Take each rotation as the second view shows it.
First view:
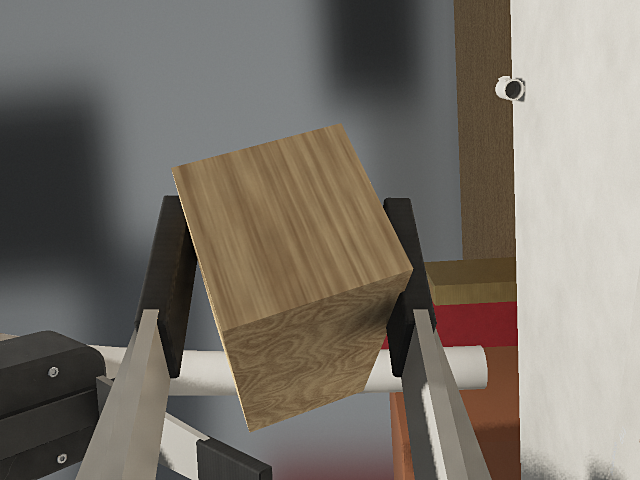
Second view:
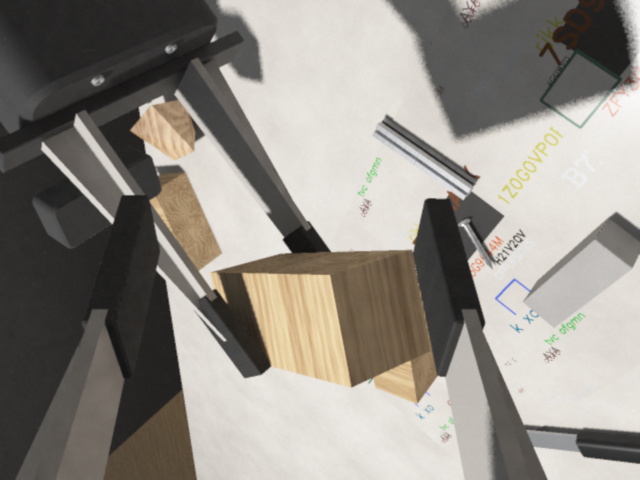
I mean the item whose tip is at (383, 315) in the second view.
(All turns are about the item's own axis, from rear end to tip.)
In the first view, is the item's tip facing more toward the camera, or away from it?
Away
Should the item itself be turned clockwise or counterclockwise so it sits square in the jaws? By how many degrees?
Counterclockwise, 19°
